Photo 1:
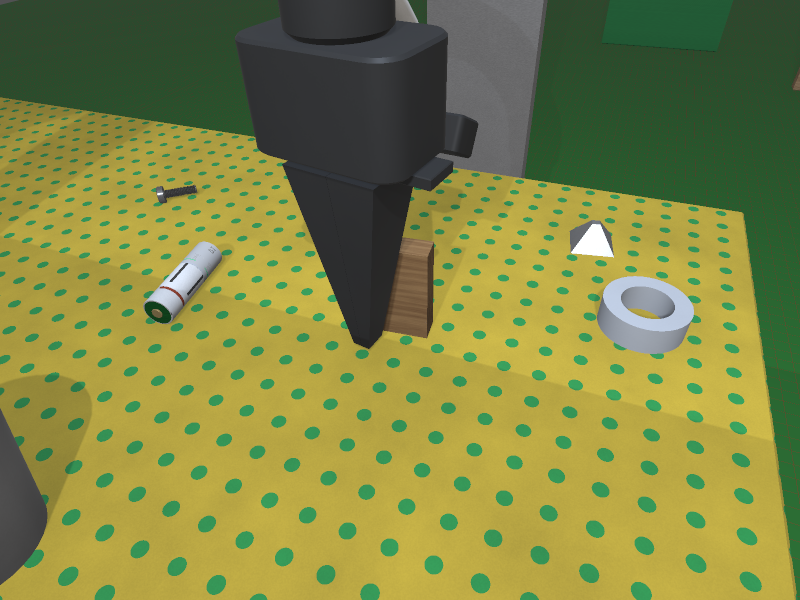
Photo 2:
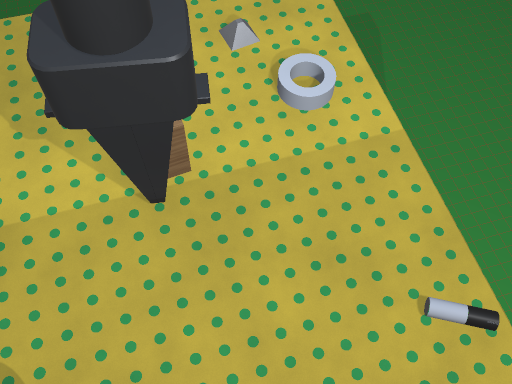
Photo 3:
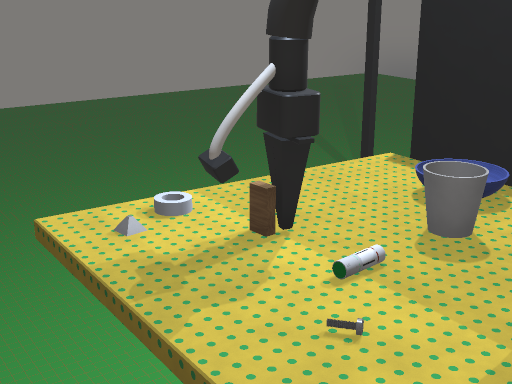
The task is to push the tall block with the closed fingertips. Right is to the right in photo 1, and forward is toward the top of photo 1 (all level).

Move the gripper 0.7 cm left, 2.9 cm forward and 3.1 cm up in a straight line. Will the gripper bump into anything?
Yes.
